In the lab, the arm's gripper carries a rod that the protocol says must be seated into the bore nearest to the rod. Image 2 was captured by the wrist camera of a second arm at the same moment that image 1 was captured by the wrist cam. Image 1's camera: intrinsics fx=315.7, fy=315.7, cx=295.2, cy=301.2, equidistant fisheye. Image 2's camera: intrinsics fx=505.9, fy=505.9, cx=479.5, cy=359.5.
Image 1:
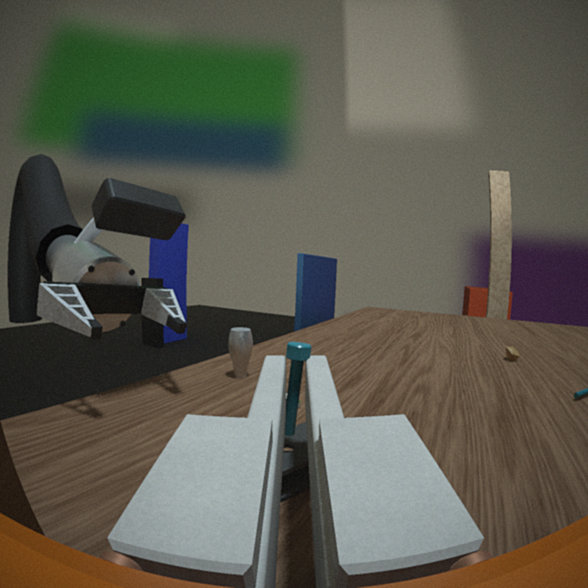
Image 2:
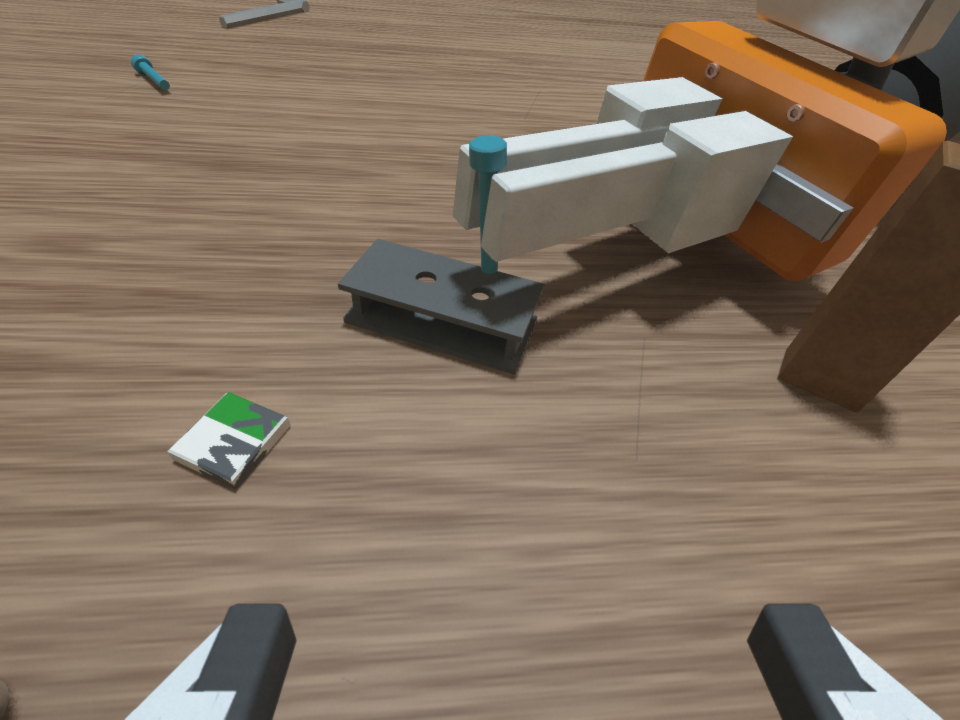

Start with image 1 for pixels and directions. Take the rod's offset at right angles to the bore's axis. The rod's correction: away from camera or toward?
Away from the camera.

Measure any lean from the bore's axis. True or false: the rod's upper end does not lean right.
false

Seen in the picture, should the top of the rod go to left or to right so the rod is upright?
left

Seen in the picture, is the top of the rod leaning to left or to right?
right

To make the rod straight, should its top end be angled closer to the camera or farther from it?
It should be angled closer to the camera.

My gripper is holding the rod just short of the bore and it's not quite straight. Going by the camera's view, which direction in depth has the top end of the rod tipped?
Away from the camera
